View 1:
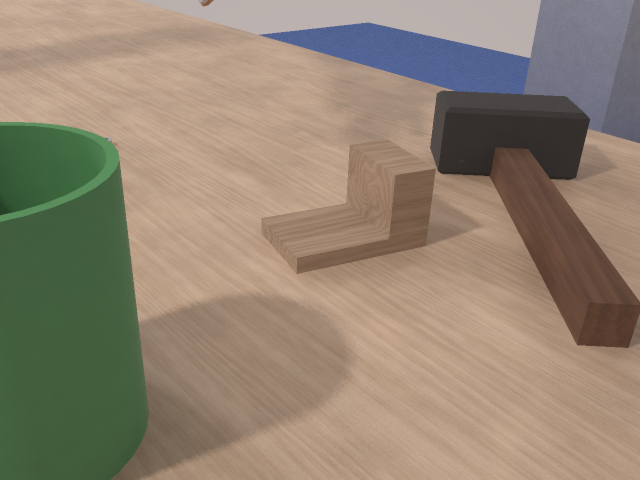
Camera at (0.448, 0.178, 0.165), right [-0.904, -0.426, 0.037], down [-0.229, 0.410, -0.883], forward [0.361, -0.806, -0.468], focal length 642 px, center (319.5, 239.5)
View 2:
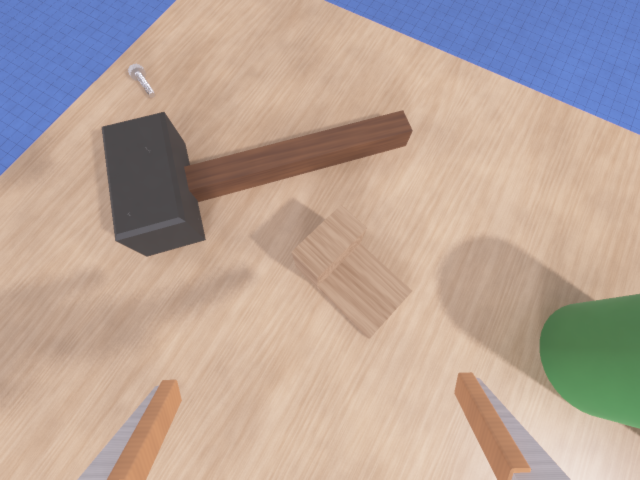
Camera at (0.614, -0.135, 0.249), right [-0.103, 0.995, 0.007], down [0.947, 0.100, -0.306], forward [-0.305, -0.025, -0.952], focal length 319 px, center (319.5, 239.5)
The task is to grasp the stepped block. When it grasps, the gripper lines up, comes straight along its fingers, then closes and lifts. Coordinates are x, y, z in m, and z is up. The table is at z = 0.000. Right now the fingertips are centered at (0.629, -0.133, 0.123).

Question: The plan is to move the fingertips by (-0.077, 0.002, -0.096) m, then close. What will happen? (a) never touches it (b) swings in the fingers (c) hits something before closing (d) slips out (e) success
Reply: e

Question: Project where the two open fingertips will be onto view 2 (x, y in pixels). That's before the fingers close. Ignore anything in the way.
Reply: (262, 254) and (400, 251)

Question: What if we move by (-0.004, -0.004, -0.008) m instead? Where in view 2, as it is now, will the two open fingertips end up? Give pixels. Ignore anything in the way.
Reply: (180, 373) and (436, 367)

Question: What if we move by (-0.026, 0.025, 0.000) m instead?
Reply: (260, 323) and (518, 318)
